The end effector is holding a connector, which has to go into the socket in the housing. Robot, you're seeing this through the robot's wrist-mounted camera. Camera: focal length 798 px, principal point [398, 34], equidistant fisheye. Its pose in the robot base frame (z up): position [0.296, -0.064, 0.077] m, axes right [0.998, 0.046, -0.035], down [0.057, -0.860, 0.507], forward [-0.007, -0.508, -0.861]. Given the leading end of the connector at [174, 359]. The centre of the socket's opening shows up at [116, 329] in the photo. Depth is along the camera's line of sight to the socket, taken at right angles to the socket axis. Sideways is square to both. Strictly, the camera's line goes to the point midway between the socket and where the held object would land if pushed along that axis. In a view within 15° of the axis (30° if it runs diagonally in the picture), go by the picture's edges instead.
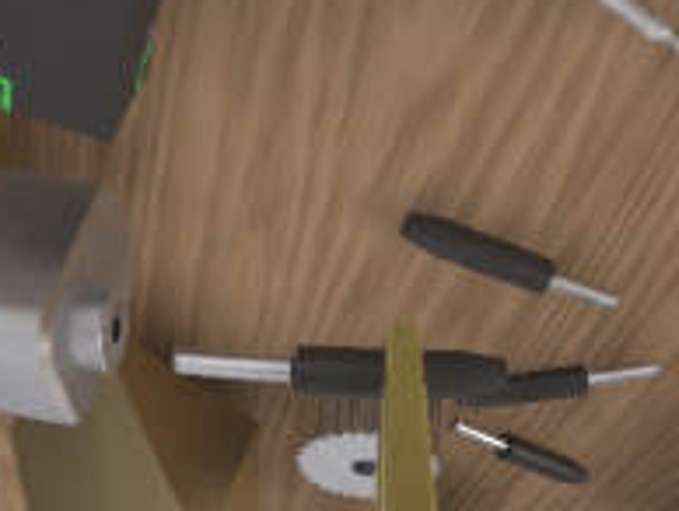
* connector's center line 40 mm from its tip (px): [446, 374]
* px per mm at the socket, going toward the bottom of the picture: 6.3
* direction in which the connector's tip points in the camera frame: [-1.00, -0.05, -0.05]
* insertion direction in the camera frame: [-1.00, -0.06, 0.01]
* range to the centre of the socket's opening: 12.9 cm
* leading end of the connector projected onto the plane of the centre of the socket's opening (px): [106, 349]
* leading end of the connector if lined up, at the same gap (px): [182, 338]

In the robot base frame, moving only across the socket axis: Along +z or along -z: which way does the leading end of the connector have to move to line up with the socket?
-z

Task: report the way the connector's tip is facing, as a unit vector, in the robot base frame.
[-1.00, 0.02, 0.05]

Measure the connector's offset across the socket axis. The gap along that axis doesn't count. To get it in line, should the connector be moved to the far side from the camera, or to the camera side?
To the far side from the camera, 3.5 mm.

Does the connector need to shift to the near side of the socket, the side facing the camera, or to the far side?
far

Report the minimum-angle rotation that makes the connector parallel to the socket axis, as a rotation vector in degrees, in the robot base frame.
[0, -3, 1]

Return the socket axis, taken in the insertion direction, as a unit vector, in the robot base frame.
[-1.00, 0.00, 0.00]

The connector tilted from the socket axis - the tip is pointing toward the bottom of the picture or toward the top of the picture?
down

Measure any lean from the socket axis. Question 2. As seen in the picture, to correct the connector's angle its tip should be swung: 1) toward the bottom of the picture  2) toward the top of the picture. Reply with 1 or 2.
2
